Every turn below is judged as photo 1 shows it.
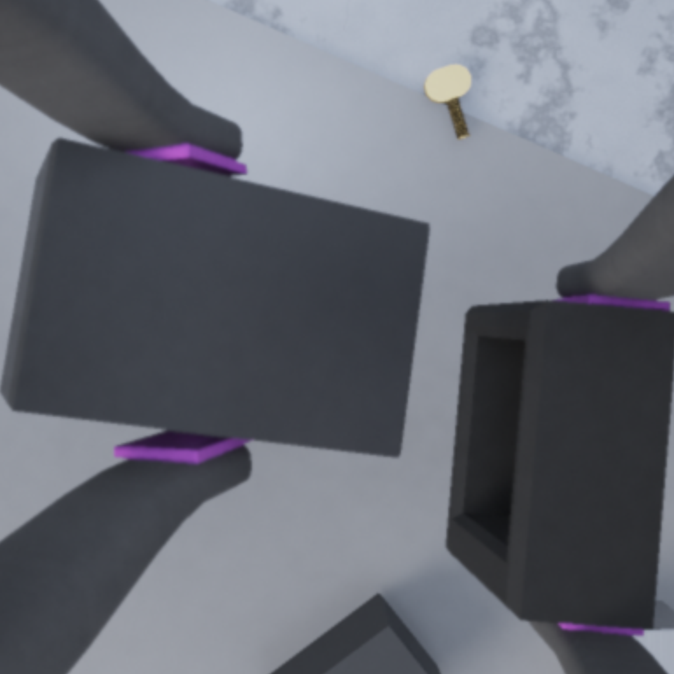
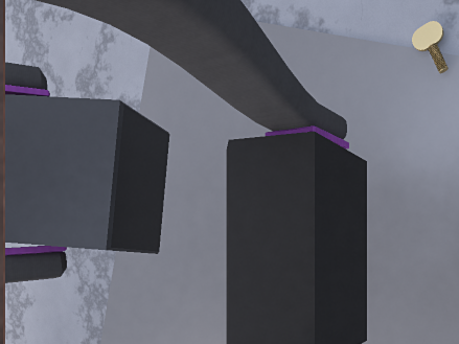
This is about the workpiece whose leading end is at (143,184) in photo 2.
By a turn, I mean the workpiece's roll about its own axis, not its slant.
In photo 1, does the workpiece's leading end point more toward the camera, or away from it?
Away
